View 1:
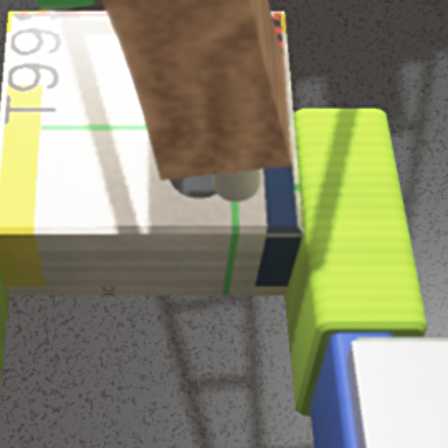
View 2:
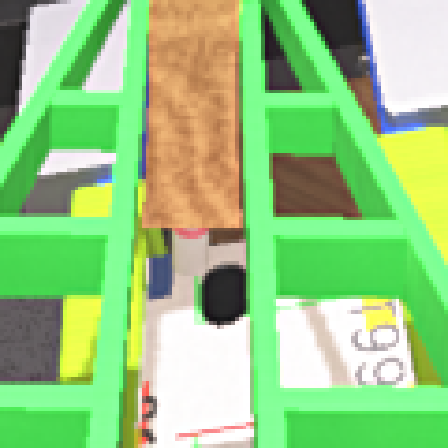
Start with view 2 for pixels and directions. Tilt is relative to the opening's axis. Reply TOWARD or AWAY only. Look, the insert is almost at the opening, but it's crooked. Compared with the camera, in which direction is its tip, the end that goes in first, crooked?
AWAY
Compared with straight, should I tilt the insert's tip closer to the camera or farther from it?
Closer to the camera.
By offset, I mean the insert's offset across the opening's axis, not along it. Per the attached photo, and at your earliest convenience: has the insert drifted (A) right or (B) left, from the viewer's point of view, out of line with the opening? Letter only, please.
B
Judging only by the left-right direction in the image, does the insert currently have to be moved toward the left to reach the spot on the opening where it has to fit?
No
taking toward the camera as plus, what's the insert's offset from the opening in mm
-4 mm
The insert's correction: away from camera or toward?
Toward the camera.
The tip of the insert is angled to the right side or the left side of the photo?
It is angled to the left side.
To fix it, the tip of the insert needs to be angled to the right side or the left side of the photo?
It needs to be angled to the right side.
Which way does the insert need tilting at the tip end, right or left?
Right
